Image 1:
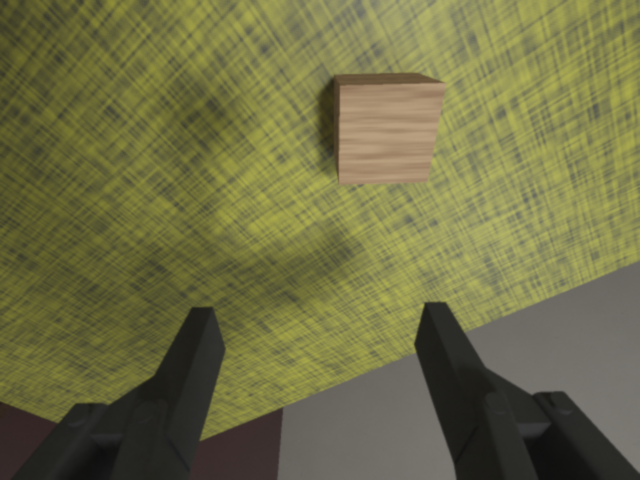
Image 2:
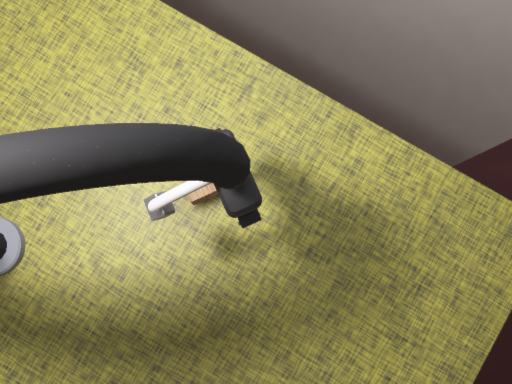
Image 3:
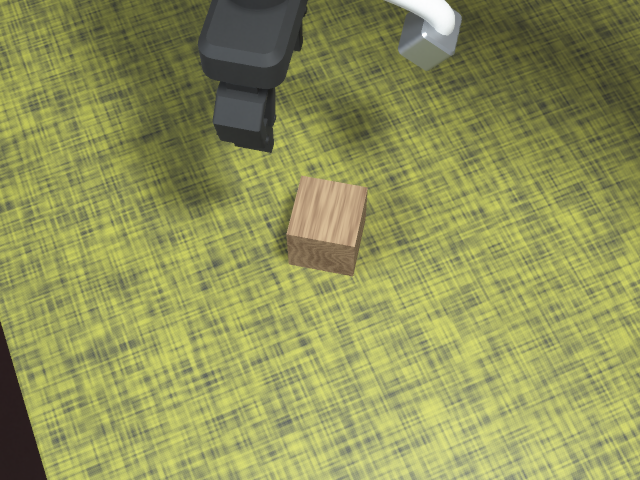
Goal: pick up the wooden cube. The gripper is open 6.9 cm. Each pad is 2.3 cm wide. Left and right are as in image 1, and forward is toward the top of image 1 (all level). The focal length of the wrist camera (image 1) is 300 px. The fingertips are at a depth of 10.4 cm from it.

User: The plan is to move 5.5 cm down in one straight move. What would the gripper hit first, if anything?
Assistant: Nothing

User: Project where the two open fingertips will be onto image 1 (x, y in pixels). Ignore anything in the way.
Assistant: (248, 240) and (386, 237)

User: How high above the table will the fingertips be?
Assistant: 6.3 cm

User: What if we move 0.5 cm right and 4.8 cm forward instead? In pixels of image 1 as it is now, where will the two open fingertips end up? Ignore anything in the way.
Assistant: (206, 206) and (474, 200)

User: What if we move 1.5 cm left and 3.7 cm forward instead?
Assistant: (139, 242) and (388, 237)

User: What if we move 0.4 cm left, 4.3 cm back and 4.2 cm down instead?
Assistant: (246, 319) and (373, 316)

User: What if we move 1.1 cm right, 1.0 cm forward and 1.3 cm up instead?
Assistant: (239, 342) and (473, 336)

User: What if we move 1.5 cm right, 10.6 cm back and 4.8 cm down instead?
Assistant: (290, 374) and (391, 371)

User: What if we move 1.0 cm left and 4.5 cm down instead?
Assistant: (222, 252) and (369, 249)

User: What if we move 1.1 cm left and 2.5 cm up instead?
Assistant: (157, 401) and (405, 395)

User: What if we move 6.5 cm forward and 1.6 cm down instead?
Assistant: (190, 122) and (445, 118)
